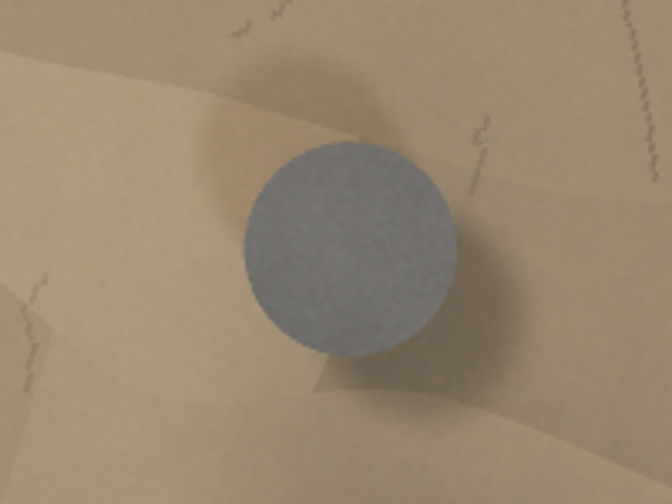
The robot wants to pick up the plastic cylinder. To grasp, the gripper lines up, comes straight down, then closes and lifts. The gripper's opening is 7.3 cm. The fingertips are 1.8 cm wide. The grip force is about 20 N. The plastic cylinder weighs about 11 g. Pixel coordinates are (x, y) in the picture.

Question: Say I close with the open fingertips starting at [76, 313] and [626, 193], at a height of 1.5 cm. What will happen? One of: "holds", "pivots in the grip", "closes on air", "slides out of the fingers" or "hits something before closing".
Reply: holds
